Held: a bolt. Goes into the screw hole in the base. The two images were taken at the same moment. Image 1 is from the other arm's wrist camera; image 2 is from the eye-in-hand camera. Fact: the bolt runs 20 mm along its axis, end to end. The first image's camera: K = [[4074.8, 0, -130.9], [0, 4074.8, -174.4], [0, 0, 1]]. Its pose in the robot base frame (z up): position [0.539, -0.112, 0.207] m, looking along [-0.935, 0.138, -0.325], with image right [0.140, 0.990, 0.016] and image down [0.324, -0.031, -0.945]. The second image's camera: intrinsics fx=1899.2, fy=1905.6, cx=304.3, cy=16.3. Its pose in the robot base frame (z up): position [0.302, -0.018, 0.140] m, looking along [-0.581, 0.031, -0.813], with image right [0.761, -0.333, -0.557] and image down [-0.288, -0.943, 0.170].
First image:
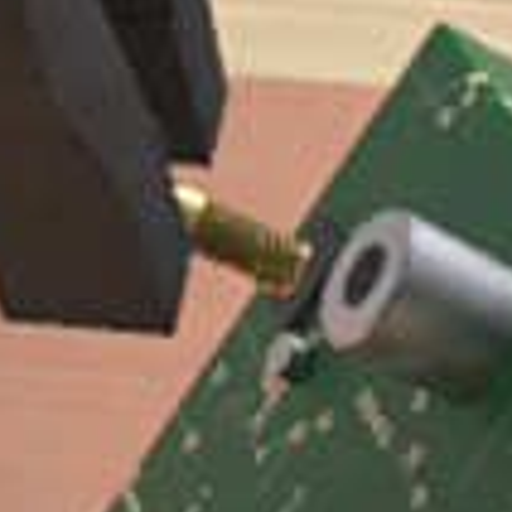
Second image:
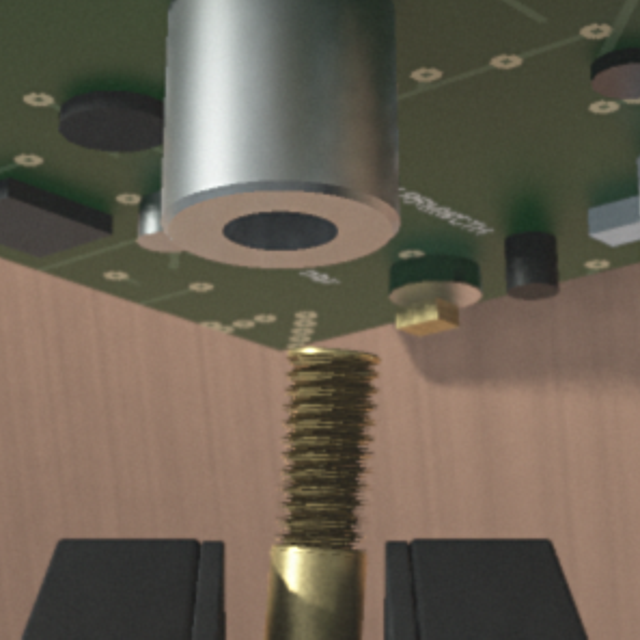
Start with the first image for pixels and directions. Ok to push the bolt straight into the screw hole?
Not yet. Swing the bolt's tail end 11 degrees toward the camera, pivoting on its tip. Shift the bolt 2.4 mm up in the image and 1.5 mm away from the camera. Then slide it straight in.
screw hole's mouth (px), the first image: (363, 275)
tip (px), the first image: (294, 270)
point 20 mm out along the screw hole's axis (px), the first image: (167, 171)
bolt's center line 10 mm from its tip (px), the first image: (187, 218)
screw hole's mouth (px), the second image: (280, 231)
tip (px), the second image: (334, 353)
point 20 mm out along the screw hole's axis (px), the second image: (278, 627)
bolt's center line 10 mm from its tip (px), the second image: (319, 556)
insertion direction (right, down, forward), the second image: [0.00, -0.90, 0.44]
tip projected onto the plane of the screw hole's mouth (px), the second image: (333, 232)
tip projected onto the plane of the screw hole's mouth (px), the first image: (358, 304)
